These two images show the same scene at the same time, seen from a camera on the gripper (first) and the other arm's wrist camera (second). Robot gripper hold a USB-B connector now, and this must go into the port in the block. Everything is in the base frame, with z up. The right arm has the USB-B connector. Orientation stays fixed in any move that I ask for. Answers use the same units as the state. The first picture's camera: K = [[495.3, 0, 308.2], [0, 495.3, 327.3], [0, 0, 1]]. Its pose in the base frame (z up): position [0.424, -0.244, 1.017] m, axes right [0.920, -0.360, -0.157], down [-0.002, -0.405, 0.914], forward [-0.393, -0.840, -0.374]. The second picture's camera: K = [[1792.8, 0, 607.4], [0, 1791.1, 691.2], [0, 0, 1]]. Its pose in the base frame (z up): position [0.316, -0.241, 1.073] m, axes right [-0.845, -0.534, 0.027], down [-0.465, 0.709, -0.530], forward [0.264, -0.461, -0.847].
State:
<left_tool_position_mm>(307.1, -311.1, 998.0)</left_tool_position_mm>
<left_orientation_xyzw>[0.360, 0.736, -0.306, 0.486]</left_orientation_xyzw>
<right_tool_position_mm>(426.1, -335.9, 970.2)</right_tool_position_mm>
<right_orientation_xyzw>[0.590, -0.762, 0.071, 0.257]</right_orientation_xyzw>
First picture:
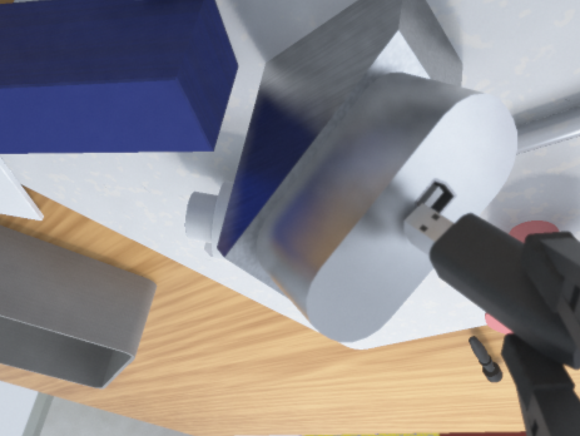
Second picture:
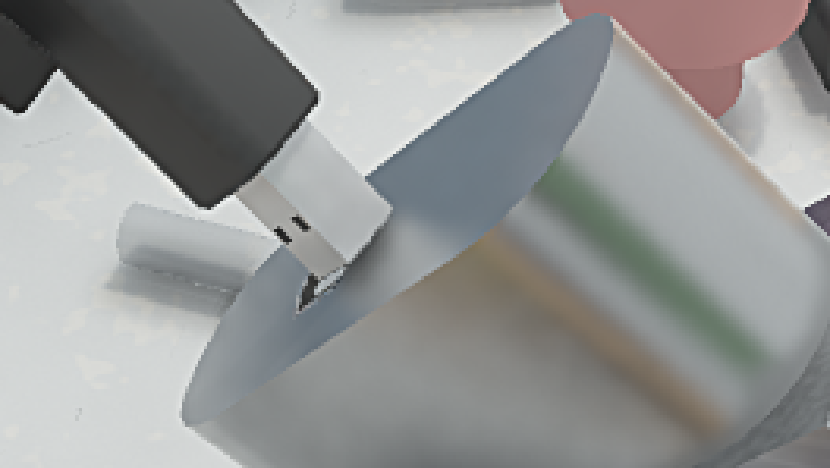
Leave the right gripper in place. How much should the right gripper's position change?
(0.0, 0.0, 0.0)
